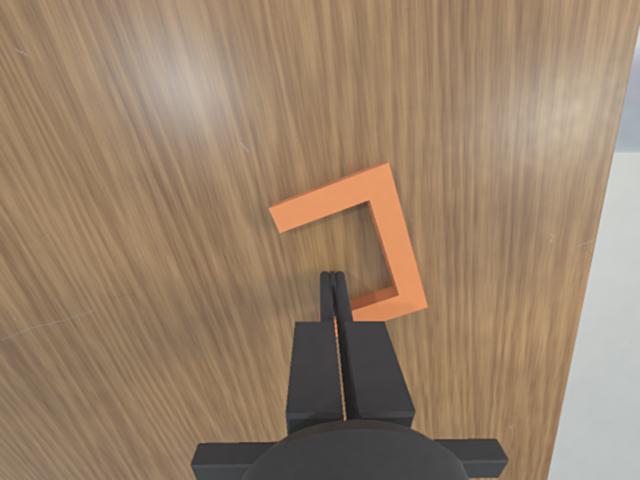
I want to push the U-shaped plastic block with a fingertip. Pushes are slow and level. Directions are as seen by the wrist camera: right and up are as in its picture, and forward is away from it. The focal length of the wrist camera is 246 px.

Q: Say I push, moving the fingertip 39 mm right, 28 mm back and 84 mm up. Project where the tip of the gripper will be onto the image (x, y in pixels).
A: (410, 130)

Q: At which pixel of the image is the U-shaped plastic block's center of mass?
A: (366, 253)

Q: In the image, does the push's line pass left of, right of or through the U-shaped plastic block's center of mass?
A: Left of it

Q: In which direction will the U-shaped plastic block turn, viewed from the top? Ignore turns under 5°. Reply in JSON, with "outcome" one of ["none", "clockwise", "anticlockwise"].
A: {"outcome": "clockwise"}
